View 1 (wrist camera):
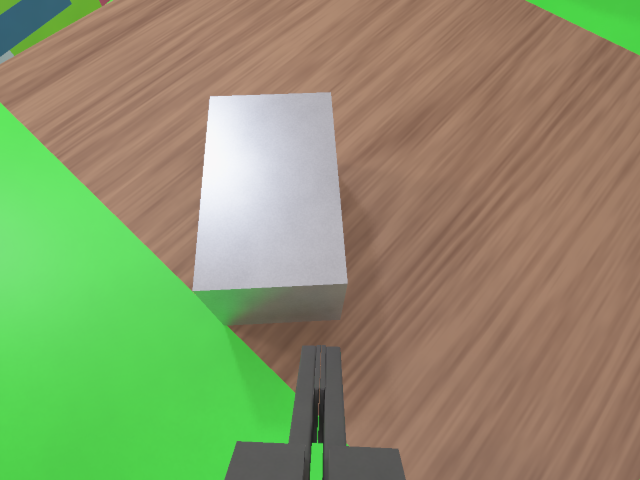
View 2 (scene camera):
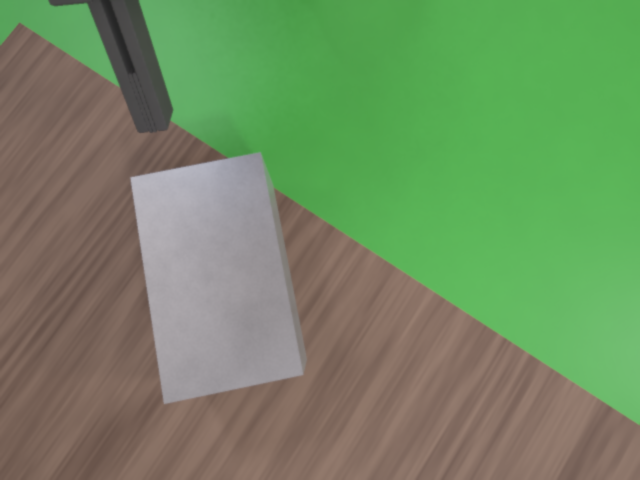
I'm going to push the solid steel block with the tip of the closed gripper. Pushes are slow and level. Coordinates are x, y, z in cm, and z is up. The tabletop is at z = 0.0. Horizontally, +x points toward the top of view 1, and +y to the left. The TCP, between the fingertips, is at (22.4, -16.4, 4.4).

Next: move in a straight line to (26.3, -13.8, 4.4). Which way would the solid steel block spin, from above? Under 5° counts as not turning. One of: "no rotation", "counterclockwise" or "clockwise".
clockwise

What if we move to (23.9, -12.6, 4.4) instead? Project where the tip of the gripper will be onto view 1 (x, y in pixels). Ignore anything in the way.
(225, 329)

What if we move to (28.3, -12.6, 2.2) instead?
(243, 250)

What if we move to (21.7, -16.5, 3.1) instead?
(321, 390)

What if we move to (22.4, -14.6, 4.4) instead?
(273, 368)

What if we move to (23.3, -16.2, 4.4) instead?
(314, 343)

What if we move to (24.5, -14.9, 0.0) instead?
(290, 337)

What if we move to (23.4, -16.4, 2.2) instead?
(320, 352)
